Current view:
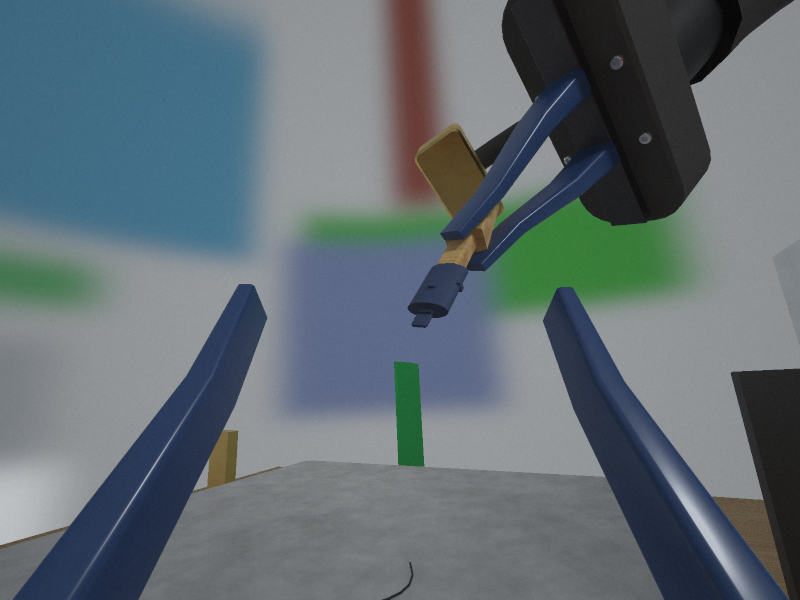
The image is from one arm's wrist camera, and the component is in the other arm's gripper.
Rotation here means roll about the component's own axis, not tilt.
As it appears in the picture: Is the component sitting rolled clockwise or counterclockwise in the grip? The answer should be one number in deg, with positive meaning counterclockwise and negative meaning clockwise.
-17.7
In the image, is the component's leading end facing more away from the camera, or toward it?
Toward
